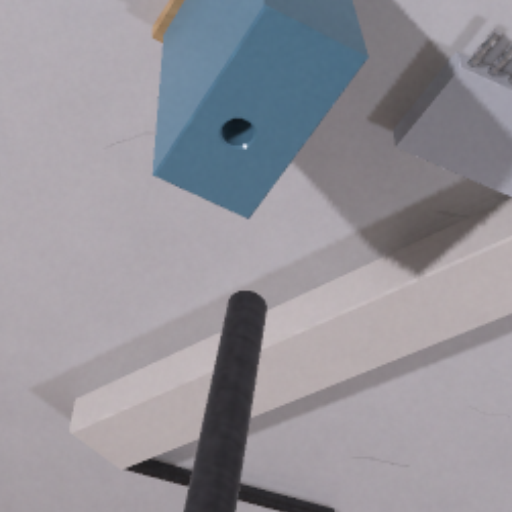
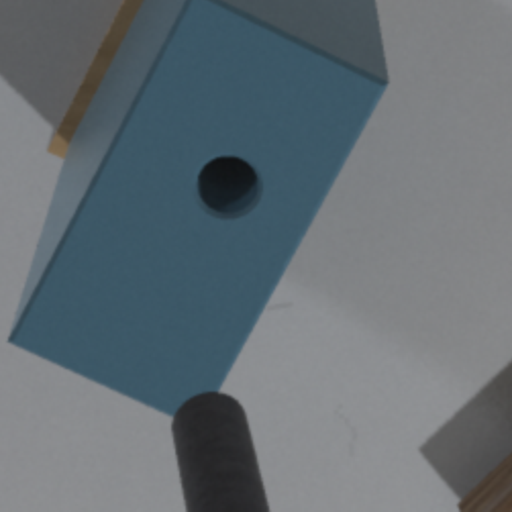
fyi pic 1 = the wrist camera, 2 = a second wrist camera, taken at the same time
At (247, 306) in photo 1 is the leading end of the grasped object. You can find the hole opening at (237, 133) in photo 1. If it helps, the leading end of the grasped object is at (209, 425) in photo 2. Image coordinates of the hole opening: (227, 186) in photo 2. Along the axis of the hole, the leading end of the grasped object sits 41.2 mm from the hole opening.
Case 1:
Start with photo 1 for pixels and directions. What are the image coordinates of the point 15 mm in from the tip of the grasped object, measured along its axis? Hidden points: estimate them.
(232, 388)
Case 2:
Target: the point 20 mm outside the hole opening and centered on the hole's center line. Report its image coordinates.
(241, 209)
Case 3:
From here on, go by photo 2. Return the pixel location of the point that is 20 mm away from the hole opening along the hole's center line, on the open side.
(220, 281)
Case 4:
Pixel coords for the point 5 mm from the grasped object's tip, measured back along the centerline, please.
(218, 468)
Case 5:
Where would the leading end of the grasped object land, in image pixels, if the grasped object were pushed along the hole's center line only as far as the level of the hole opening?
(227, 195)
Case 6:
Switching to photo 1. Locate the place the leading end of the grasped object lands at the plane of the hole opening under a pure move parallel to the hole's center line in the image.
(238, 129)
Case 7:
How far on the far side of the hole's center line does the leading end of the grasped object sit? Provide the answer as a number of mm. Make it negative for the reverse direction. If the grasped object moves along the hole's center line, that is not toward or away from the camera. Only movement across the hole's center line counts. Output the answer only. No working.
-0.9
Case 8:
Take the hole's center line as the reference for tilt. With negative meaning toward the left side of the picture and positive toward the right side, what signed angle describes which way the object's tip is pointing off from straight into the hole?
+8°
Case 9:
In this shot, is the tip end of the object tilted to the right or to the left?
It's tilted to the right.
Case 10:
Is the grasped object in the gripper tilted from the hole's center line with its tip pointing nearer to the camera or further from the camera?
Further
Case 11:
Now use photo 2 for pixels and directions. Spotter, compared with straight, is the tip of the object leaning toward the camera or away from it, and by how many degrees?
Toward the camera, 4°
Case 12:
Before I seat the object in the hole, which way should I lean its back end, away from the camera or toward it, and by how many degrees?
Toward the camera, by 4 degrees.
